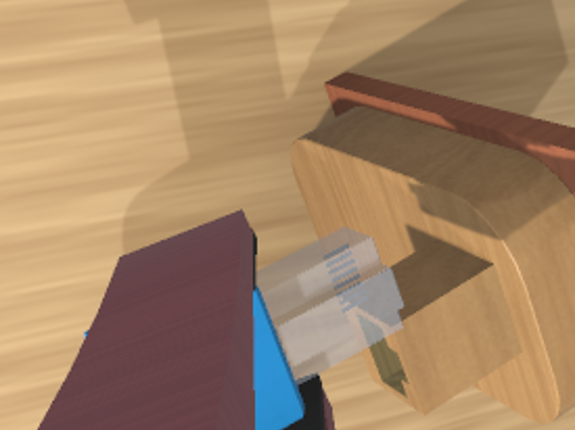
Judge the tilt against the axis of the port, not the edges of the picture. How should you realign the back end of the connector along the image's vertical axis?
Tilt it down
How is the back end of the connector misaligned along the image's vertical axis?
Tilted up
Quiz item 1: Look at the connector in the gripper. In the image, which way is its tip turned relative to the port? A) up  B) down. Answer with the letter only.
B
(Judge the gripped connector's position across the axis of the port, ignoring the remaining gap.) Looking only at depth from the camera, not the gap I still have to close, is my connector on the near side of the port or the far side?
It's on the near side.
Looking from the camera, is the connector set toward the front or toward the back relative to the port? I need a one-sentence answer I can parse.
It is set toward the front.
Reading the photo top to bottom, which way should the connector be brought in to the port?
Toward the bottom
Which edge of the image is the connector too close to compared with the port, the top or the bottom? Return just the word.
top
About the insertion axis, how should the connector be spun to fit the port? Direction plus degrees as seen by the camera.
CW 4°
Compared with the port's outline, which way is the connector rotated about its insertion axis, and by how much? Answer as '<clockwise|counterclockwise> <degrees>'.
counterclockwise 4
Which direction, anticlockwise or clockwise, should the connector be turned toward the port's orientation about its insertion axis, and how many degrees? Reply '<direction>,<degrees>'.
clockwise,4
